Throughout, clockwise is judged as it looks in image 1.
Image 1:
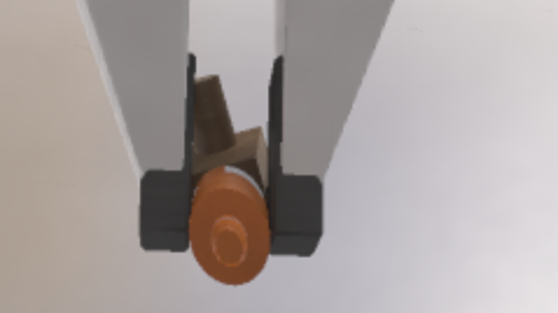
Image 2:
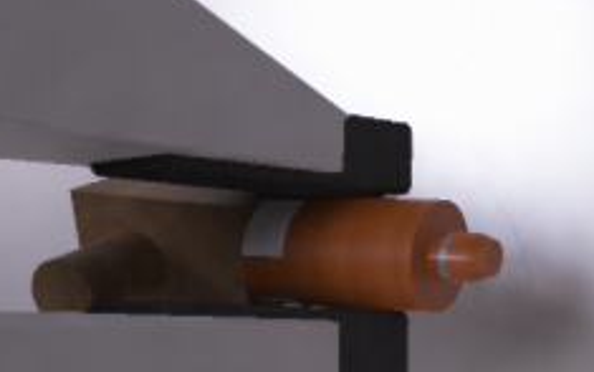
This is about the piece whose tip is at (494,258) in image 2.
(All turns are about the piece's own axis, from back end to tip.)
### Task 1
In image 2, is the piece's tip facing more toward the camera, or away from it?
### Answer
Toward
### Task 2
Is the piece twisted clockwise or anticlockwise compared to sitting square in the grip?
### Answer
Anticlockwise
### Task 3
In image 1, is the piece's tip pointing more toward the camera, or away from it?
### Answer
Toward
